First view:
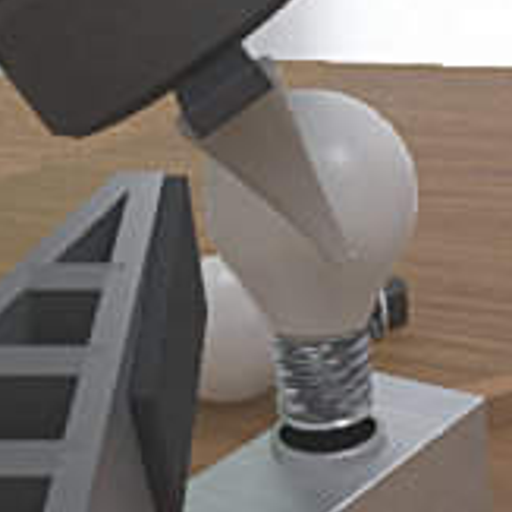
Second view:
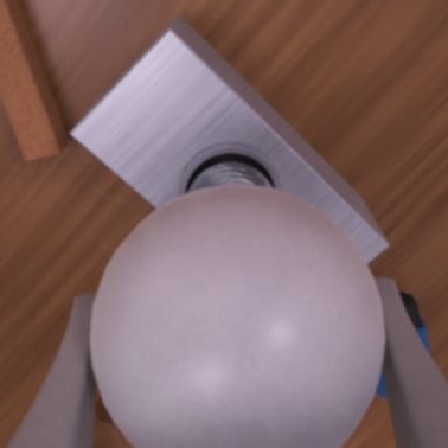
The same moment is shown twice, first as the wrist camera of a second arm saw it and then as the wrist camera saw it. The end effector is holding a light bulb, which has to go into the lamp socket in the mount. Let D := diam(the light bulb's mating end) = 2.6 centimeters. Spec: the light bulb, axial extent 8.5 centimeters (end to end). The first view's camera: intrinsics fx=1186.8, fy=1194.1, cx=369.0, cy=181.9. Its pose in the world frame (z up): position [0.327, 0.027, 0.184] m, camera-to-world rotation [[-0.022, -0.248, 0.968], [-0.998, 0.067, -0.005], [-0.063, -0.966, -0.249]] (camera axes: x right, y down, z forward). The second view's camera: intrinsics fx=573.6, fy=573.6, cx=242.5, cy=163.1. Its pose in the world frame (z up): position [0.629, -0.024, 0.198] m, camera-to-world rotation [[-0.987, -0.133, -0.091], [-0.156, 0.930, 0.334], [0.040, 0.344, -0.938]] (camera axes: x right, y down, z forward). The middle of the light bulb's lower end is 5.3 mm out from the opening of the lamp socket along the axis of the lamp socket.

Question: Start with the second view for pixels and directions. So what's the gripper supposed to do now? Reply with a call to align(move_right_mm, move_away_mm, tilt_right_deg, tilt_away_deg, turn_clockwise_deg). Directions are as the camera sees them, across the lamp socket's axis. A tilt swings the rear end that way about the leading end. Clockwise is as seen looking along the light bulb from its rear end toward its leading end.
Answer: align(0.0, 0.0, 0, 0, 0)
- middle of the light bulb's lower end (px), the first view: (325, 410)
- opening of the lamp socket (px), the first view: (327, 429)
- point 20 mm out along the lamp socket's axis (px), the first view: (321, 358)
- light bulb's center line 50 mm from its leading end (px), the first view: (312, 228)
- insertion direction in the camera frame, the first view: [0.06, 0.97, 0.25]
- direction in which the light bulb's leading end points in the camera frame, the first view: [0.06, 0.97, 0.25]
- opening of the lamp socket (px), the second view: (230, 195)
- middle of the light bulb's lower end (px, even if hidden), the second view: (231, 203)
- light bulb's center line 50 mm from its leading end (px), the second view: (236, 302)
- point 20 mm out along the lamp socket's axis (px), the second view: (232, 226)
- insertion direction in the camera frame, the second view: [-0.04, -0.34, 0.94]
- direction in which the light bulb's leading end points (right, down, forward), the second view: [-0.04, -0.34, 0.94]
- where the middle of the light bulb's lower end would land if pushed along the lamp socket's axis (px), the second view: (230, 195)
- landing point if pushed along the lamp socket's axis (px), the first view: (327, 429)
